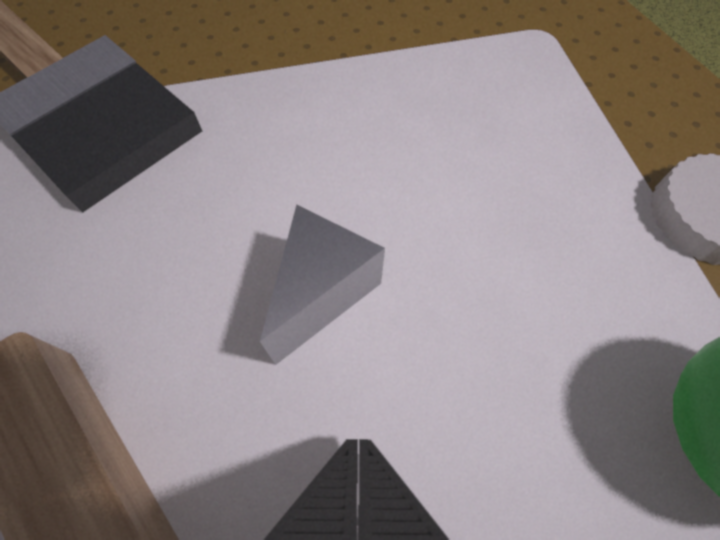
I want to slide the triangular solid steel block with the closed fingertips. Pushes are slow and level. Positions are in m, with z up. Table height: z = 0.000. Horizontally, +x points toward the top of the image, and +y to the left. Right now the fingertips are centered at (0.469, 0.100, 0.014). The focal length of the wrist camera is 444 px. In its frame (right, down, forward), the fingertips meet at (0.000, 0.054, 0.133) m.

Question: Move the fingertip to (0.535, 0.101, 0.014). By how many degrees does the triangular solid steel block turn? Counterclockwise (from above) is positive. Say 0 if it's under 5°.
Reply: 29
